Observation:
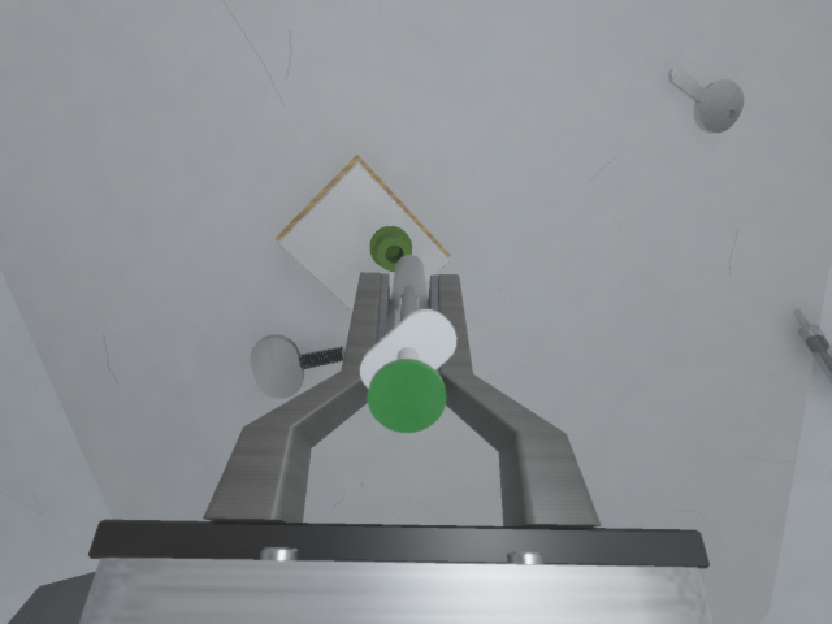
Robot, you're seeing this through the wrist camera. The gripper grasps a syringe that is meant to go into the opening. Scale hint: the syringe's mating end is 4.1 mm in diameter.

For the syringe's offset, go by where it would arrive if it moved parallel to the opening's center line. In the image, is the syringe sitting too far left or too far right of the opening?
Right
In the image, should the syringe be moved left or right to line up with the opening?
Left
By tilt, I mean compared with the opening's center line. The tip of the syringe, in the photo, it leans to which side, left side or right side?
right
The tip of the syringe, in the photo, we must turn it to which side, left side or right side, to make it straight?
left
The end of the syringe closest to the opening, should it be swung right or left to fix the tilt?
It should be swung left.
